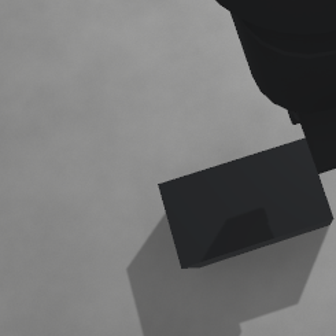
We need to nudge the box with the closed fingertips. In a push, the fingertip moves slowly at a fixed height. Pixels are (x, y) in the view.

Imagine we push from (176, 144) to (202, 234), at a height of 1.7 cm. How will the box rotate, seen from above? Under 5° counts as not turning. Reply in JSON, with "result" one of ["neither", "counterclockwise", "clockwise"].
{"result": "counterclockwise"}
